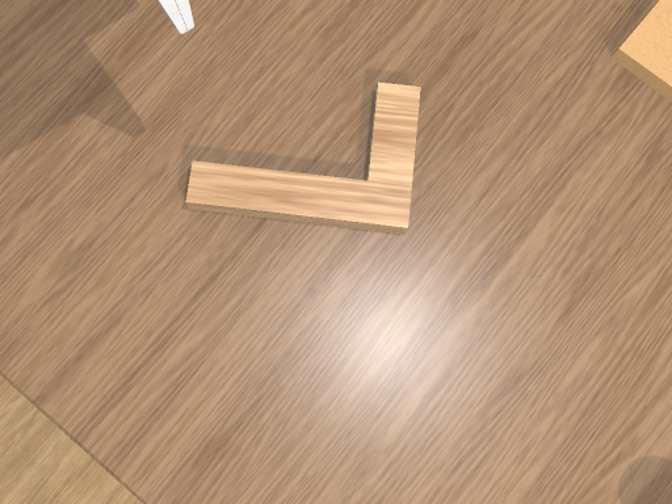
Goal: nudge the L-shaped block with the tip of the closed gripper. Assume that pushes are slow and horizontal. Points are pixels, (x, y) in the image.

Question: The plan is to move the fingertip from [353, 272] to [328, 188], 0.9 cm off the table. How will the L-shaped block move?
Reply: It slides along with almost no turn.
